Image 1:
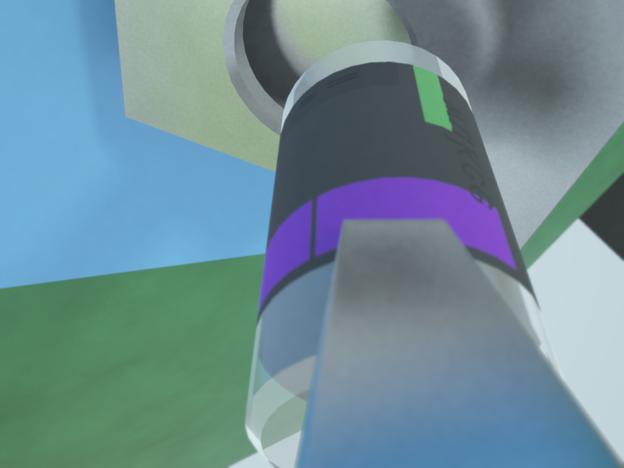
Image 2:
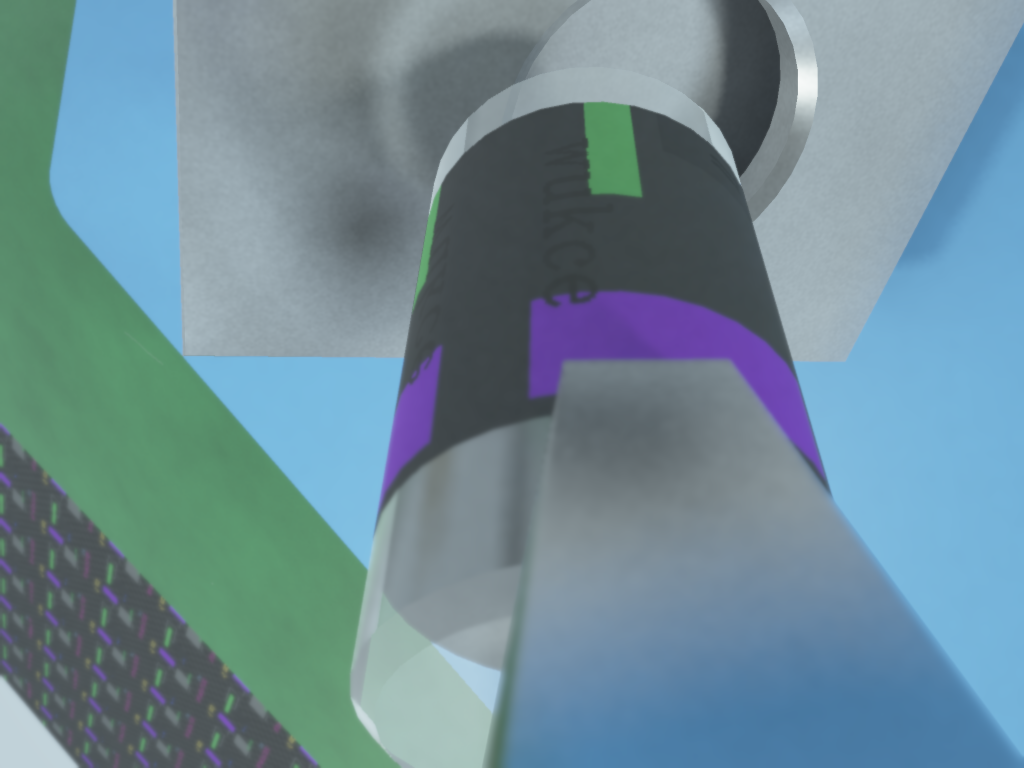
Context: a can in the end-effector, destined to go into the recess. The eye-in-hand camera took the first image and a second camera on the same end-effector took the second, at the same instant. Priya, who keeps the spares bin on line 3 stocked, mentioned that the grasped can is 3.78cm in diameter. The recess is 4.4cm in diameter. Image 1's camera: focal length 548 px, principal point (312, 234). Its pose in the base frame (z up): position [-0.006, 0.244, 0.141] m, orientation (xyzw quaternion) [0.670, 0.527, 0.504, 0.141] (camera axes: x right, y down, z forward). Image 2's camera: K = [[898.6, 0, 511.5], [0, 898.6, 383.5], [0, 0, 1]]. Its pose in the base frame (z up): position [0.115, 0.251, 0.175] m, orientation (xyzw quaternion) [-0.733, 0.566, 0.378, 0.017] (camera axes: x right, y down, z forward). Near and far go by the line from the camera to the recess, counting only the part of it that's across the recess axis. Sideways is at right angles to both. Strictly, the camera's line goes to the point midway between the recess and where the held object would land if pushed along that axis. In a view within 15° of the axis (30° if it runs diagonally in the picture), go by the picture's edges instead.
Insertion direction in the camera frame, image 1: [0.30, -0.70, 0.64]
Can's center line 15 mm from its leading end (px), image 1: (378, 168)
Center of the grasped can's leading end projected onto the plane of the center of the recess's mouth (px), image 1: (390, 81)
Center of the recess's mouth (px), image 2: (661, 135)

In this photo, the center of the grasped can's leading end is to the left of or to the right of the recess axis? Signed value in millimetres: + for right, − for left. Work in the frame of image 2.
-13.5

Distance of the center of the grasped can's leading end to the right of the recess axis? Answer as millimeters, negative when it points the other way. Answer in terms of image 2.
-13.5
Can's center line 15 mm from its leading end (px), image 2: (587, 276)
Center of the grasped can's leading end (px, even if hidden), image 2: (583, 204)
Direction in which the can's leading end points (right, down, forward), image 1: [0.03, -0.69, 0.72]
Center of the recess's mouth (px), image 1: (318, 69)
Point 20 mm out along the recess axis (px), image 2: (719, 202)
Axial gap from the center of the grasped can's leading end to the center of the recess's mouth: 16.7 mm
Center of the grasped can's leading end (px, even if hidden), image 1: (374, 124)
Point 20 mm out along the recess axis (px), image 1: (291, 118)

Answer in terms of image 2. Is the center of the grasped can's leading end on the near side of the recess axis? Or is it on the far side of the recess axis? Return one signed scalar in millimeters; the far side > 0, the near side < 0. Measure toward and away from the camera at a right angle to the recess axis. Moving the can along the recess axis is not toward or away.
-10.3

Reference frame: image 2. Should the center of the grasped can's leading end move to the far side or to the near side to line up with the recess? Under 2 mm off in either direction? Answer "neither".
Far side
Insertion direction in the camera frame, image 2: [-0.24, -0.63, 0.74]

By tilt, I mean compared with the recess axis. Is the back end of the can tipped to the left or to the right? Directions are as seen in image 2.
left
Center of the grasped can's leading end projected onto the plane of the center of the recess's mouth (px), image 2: (547, 147)
